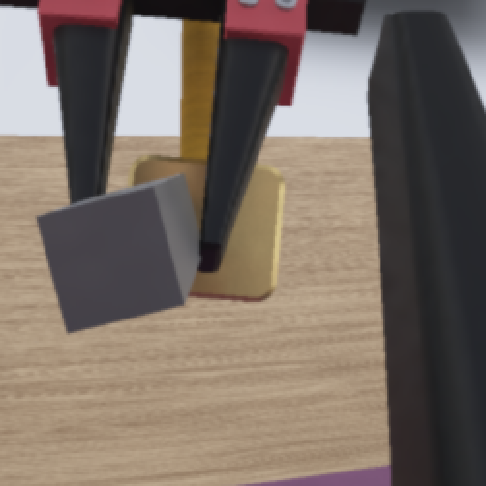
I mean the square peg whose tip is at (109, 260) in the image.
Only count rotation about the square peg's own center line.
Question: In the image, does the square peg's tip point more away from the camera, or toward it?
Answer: toward
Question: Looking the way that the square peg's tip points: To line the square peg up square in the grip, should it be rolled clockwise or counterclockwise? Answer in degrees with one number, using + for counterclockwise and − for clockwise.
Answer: +19
